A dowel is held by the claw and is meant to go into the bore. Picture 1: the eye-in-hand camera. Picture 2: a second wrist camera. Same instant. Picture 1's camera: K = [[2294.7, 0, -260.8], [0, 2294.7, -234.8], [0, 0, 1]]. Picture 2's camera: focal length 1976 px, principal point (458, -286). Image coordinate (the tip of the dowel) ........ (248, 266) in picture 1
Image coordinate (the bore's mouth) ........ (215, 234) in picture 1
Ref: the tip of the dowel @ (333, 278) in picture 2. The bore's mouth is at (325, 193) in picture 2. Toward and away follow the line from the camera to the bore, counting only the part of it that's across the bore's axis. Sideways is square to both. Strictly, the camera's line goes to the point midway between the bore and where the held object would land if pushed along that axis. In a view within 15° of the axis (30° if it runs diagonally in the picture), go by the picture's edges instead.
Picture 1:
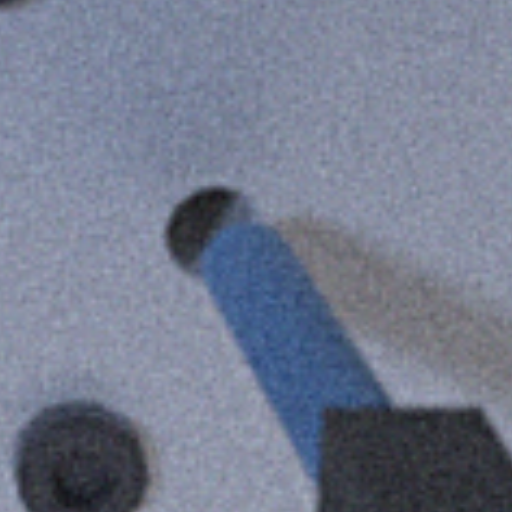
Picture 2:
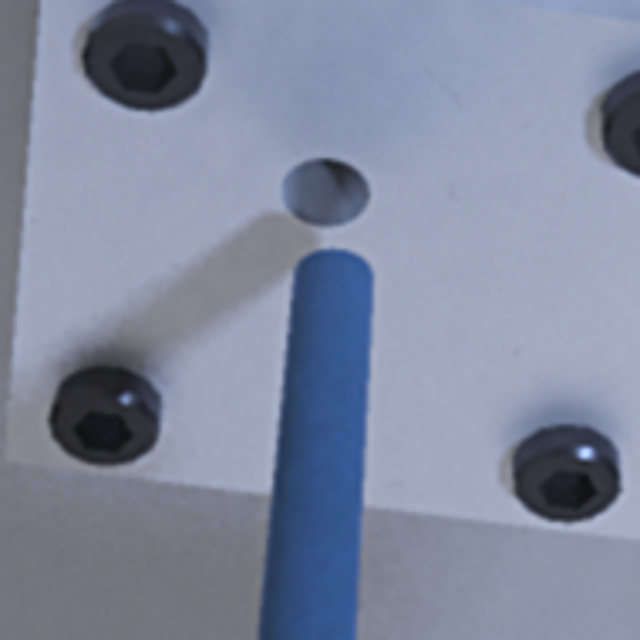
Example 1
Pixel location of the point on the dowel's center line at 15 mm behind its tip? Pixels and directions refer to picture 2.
(314, 537)
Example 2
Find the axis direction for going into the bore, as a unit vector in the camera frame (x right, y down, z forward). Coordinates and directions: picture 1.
[0.00, -0.21, 0.98]
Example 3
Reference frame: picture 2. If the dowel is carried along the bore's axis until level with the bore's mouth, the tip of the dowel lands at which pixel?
(341, 201)
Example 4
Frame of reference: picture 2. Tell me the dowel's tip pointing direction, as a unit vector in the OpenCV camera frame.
[0.00, -0.50, 0.87]
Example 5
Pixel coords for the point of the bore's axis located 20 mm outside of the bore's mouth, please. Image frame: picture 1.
(325, 454)
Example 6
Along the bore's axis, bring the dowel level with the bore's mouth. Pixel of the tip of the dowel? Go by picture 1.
(221, 215)
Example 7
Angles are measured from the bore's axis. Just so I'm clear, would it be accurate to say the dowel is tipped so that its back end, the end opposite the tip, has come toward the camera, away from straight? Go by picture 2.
No
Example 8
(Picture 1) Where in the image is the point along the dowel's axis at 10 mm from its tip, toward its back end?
(310, 370)
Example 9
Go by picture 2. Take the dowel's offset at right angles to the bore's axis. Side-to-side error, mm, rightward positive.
0.9 mm
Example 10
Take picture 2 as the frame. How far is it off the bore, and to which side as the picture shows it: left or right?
0.9 mm to the right
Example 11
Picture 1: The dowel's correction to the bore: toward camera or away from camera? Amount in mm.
Away from camera, 0.7 mm.
